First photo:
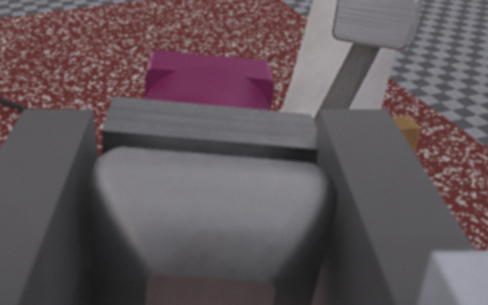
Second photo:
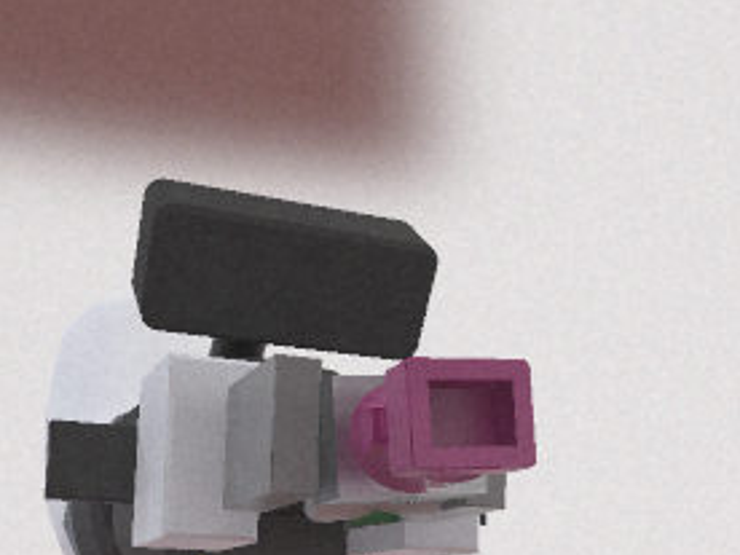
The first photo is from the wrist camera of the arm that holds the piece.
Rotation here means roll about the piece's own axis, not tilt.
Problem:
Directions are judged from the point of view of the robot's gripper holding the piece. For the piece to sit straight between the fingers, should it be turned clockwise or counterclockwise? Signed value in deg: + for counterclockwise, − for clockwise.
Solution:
+5.7
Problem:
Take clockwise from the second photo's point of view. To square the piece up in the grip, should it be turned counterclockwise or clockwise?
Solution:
clockwise
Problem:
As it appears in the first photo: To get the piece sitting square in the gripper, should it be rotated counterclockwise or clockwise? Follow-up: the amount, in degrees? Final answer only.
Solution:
counterclockwise, 5.7°
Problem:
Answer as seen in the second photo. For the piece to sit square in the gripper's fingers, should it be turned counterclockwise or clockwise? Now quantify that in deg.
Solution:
clockwise, 5.7°
